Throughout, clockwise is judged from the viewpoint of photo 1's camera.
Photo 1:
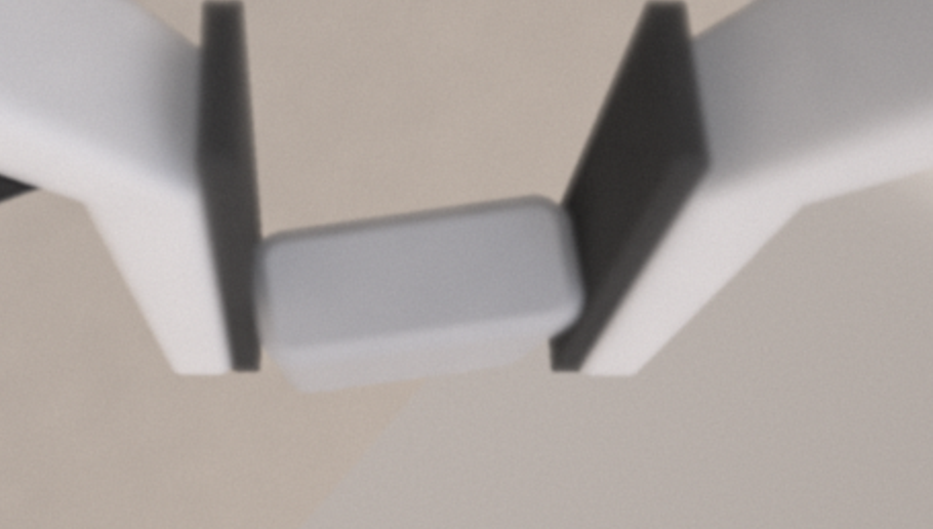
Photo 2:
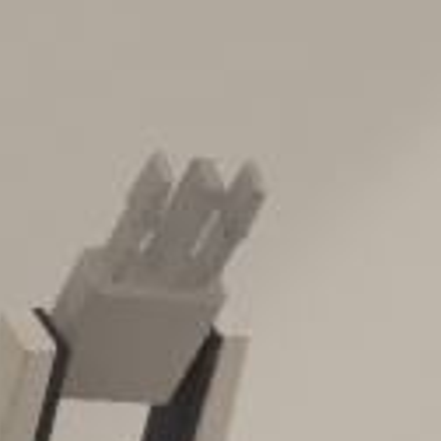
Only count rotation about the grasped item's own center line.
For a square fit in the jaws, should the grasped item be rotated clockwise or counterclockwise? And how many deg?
8 deg clockwise
